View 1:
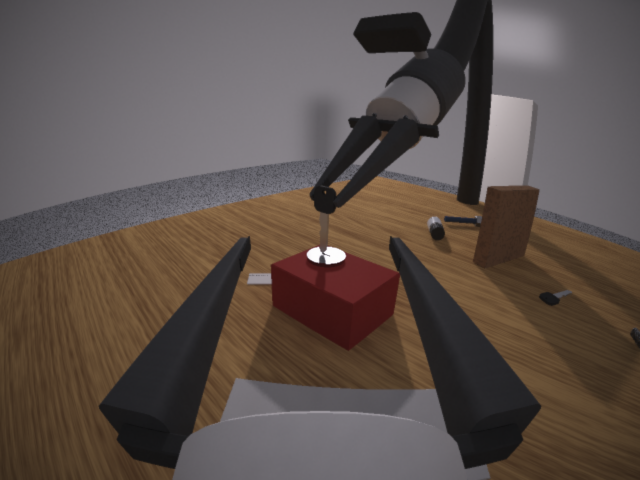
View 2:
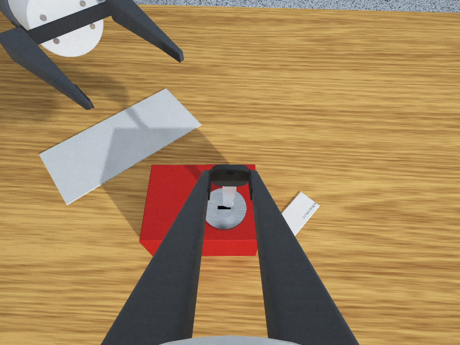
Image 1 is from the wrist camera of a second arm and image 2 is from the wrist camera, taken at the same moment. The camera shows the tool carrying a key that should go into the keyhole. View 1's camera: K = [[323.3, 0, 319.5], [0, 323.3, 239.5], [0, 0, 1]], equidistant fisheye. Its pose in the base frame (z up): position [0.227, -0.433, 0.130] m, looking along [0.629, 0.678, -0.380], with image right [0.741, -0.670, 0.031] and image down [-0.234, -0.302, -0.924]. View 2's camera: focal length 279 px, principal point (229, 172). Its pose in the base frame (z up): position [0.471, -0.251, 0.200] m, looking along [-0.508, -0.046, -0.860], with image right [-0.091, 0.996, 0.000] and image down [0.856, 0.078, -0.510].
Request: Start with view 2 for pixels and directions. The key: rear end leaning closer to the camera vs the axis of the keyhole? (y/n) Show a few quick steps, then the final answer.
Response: Bottom at (229, 205)
50 mm back along its center line: (230, 170)
If it were straight, that would be at (228, 168)
The difference has a component of 2.2 px closer to the camera
At about 1.57 px/mm, that's 2.2 / 1.57 = 1.4 mm
Its rear end leans asin(1.4 / 50) = 2° that way, so its bottom points farther from the camera
Final answer: Yes
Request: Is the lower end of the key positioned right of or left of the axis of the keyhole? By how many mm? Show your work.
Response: Bottom at (229, 205), keyhole at (224, 207)
Gap along the axis ≈ 1.2 mm
Pushed straight in, it lands at (229, 206)
Its miss has a component of 5.0 px right
Scale that way ≈ 1.42 px/mm
Offset = 5.0 / 1.42 = 3.5 mm
Final answer: Right, 3.5 mm
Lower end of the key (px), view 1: (322, 252)
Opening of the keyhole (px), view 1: (326, 254)
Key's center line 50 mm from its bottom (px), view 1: (325, 192)
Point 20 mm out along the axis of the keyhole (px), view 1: (327, 231)
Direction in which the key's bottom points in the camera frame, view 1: [-0.04, 0.93, 0.35]
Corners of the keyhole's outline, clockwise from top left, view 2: (217, 205), (230, 205), (230, 209), (217, 209)
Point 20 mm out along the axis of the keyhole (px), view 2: (223, 195)
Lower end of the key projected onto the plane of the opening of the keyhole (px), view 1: (322, 253)
